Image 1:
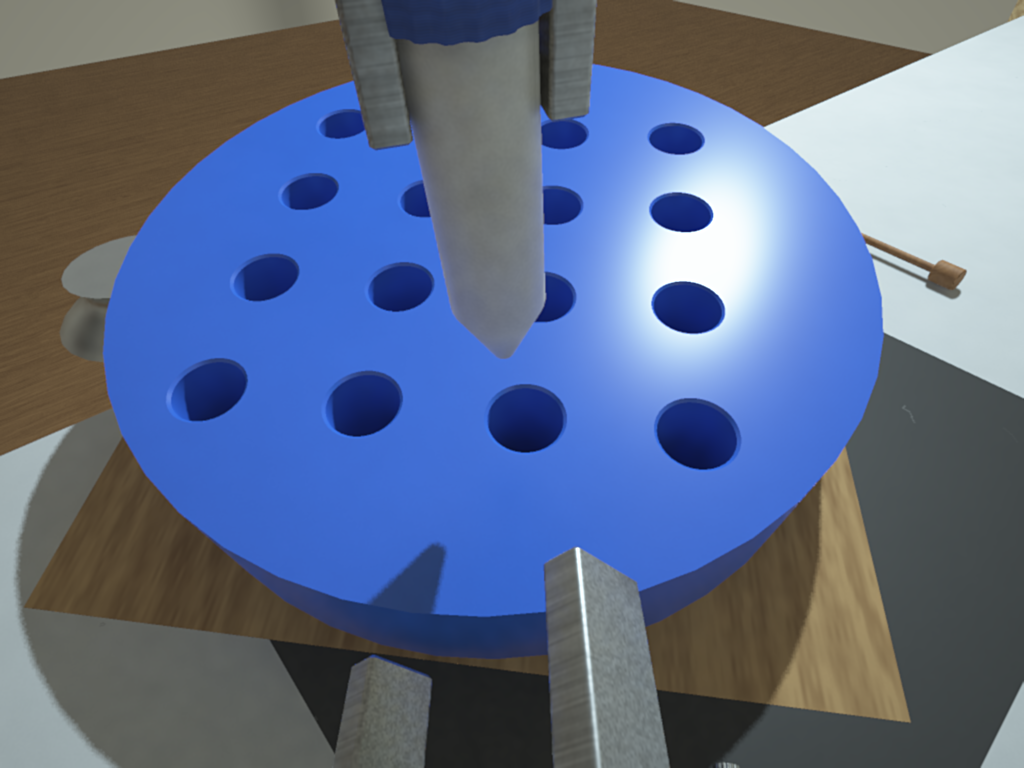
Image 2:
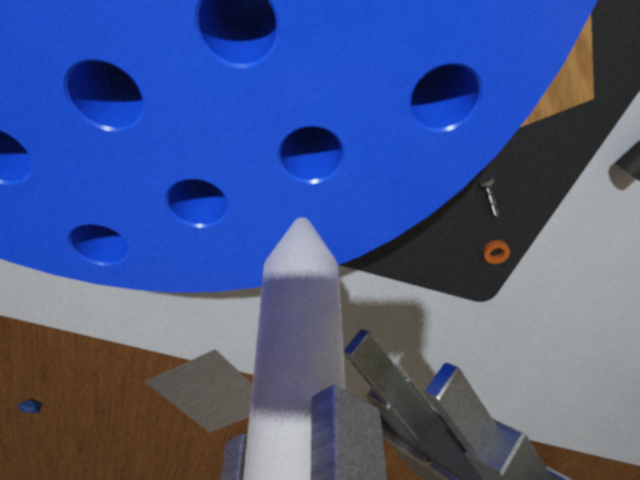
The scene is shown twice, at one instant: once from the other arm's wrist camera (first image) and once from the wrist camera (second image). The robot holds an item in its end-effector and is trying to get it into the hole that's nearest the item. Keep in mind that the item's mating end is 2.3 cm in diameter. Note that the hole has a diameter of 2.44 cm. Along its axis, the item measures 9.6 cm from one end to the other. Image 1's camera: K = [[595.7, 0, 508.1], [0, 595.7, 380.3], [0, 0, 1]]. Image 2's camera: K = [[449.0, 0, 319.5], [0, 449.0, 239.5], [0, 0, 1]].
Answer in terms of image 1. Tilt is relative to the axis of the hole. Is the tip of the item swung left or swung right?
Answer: It's swung right.
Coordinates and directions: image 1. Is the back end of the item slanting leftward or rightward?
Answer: It slants leftward.
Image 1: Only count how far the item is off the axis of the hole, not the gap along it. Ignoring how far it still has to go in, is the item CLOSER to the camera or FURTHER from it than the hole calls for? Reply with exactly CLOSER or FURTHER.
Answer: CLOSER
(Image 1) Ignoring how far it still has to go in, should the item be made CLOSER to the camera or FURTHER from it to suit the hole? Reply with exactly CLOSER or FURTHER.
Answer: FURTHER
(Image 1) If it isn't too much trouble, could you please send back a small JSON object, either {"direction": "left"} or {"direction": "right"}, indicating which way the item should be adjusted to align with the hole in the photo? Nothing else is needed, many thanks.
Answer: {"direction": "right"}
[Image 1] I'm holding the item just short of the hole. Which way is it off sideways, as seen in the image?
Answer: Left.
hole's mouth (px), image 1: (525, 417)
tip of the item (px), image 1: (503, 350)
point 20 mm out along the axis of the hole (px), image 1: (525, 380)
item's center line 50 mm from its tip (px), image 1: (485, 196)
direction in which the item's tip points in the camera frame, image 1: [0.07, 0.58, 0.81]
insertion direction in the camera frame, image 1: [0.03, 0.59, 0.81]
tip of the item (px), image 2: (302, 223)
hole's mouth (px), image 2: (311, 156)
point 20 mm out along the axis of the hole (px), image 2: (313, 187)
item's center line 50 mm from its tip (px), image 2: (299, 356)
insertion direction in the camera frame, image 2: [-0.04, -0.69, 0.72]
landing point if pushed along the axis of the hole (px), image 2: (300, 164)
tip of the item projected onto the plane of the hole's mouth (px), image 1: (507, 420)
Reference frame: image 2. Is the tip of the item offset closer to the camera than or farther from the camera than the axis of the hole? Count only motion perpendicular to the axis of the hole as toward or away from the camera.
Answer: farther
